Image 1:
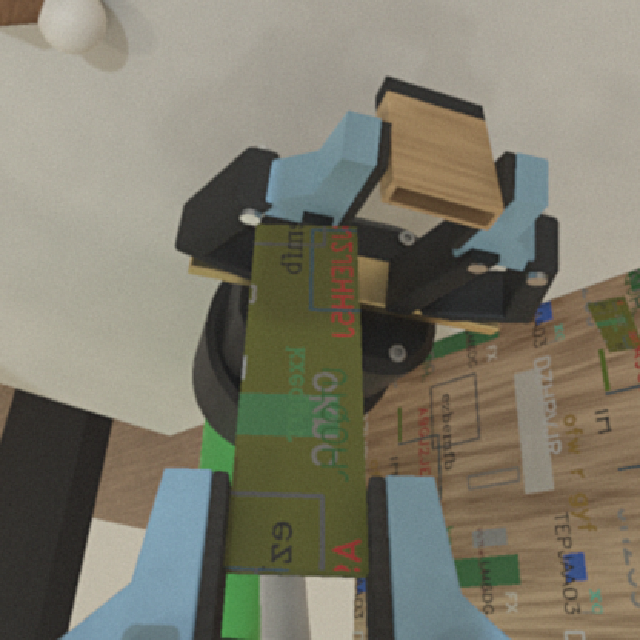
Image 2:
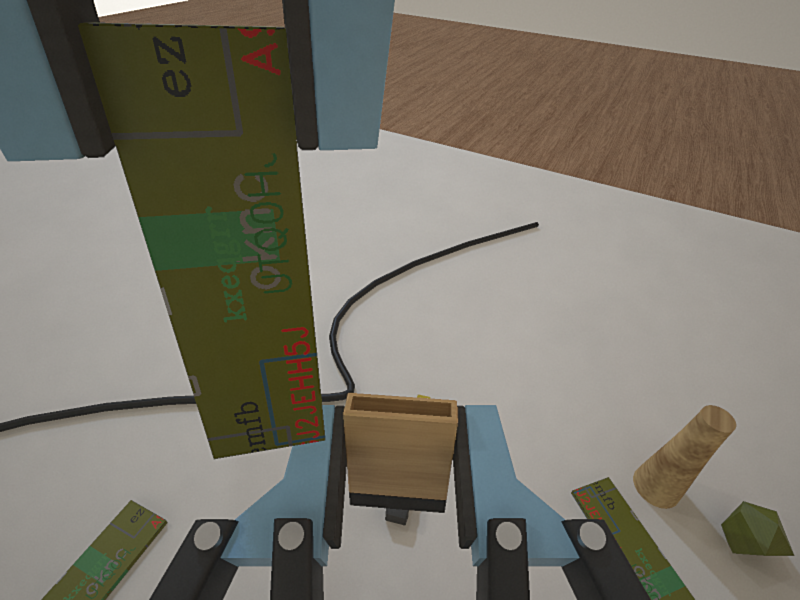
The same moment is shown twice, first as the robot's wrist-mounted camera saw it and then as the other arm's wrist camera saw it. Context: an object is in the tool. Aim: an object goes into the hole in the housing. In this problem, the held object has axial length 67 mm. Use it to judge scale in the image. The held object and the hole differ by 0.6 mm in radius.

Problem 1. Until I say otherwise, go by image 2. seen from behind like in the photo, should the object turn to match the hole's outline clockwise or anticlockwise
clockwise
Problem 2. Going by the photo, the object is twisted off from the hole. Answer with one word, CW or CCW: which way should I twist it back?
CW
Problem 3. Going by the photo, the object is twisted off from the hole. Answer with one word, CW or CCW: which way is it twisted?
CCW
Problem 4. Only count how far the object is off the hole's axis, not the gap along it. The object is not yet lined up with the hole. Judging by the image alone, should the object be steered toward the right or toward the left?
Toward the right
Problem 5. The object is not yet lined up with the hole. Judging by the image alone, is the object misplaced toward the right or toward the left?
Toward the left
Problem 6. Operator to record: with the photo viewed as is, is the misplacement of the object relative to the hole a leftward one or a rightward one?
Leftward
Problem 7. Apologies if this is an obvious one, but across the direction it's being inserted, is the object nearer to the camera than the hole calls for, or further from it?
nearer
